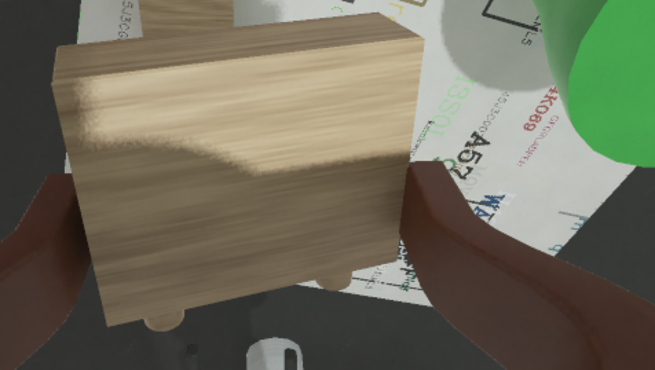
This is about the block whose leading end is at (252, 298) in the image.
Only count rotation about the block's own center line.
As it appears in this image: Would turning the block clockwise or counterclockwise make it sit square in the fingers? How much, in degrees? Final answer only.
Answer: Clockwise, 14°
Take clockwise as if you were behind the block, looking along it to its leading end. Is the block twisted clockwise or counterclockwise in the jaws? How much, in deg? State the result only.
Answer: Counterclockwise, 14°
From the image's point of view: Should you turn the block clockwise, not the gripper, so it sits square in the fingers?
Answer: Yes
